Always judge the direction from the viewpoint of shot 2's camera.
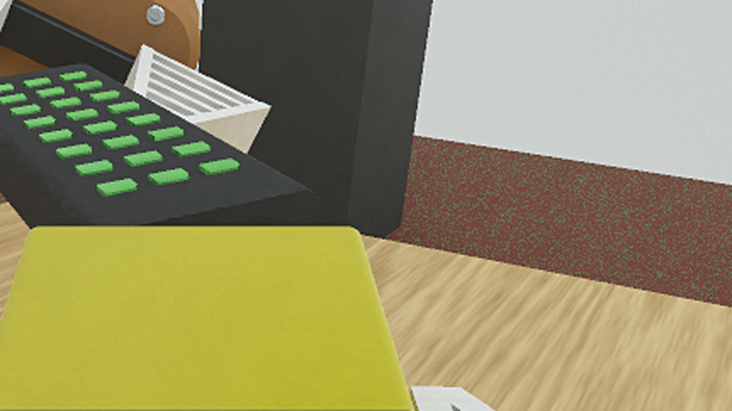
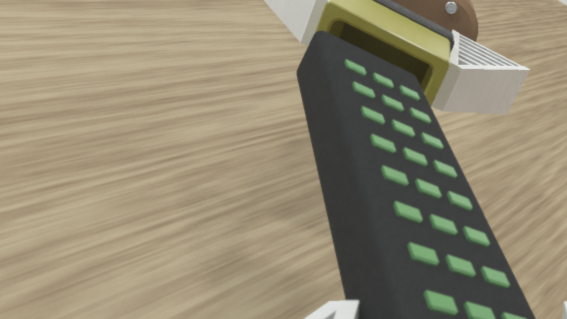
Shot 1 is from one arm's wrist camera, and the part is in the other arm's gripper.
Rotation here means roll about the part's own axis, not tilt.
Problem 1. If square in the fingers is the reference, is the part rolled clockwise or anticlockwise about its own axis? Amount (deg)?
Clockwise, 33°
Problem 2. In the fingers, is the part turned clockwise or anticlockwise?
Clockwise
